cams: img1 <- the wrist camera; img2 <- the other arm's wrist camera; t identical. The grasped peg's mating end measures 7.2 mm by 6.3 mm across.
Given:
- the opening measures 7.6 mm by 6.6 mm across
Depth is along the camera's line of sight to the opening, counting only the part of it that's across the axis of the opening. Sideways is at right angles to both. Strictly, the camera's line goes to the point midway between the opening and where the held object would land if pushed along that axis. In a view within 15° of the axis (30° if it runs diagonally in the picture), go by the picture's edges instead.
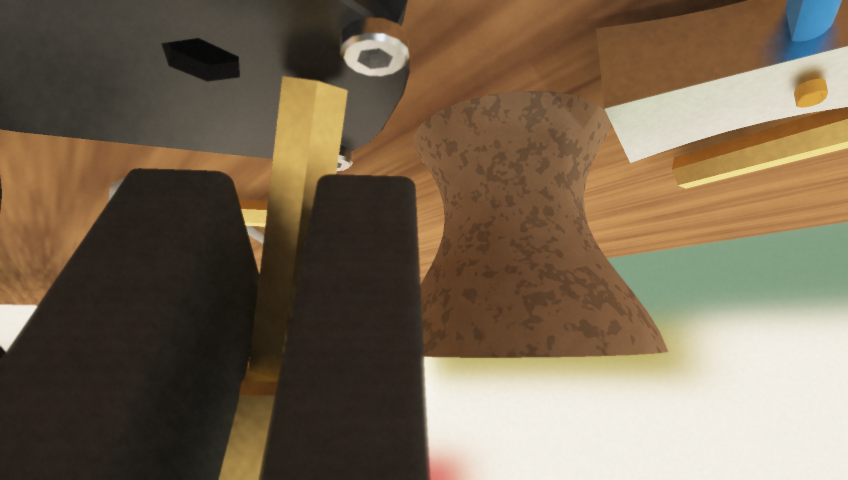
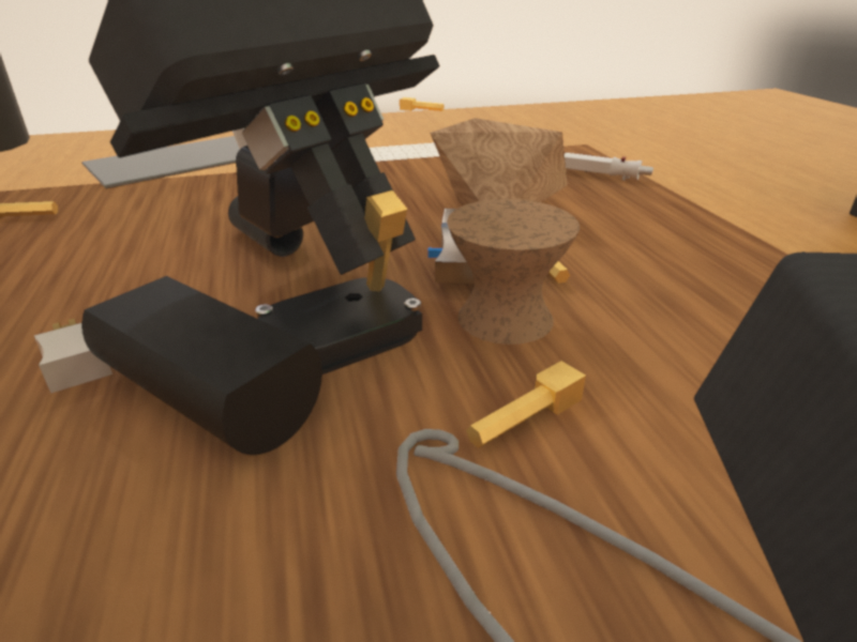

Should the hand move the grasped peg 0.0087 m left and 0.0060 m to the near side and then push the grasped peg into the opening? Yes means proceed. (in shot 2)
No. Swing the grasped peg's back end 7° left and 22° to the far side, pivoting on its tip. Then make that move, and push it straight in.
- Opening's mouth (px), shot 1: [203, 61]
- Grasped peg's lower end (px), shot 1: [314, 85]
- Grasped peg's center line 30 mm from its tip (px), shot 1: [279, 362]
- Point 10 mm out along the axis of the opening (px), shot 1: [194, 157]
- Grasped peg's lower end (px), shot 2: [375, 285]
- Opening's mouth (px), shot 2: [353, 297]
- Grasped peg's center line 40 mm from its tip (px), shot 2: [386, 210]
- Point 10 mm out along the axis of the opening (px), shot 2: [351, 274]
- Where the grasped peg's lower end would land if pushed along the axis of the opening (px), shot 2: [375, 288]
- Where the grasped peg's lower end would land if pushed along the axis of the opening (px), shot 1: [314, 71]
